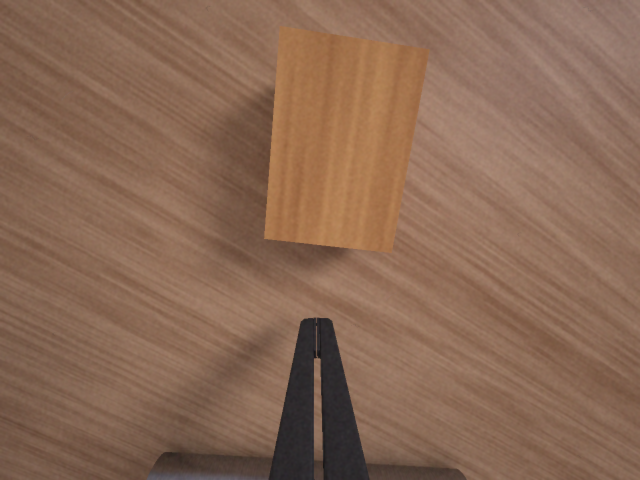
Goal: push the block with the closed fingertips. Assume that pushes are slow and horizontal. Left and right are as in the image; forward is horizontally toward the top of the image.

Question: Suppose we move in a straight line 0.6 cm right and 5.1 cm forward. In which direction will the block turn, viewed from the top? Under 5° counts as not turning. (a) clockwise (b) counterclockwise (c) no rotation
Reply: c
